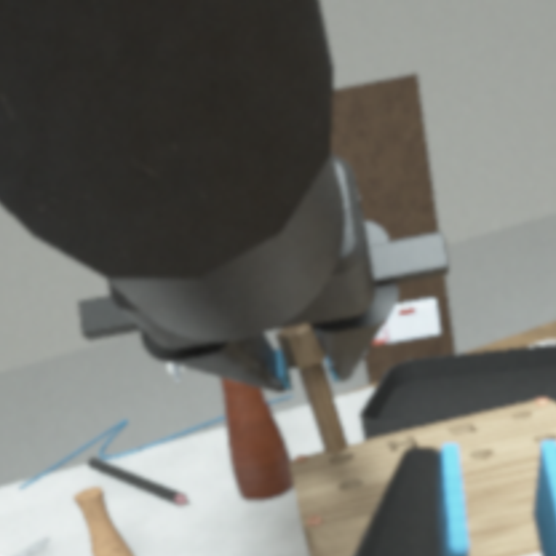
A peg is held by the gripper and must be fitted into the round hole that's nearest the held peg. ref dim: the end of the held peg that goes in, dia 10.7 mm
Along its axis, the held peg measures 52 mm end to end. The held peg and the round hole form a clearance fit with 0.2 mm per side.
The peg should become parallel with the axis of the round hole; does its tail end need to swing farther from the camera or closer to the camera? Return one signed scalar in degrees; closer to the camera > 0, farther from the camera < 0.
2
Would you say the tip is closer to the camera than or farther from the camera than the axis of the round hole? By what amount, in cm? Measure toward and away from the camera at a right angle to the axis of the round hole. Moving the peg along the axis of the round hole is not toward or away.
Hard to tell from this view: somewhere between 0.90 cm closer and 0.40 cm farther. A closer look or another angle would help.
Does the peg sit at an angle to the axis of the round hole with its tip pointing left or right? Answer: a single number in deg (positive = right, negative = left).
5
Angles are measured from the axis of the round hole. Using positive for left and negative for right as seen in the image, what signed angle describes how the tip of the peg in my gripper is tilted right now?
-5°
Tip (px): (336, 449)
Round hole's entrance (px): (350, 484)
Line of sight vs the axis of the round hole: 66°
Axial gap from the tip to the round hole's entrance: 1.76 cm
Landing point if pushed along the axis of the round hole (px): (345, 487)
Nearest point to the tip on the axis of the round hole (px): (342, 446)
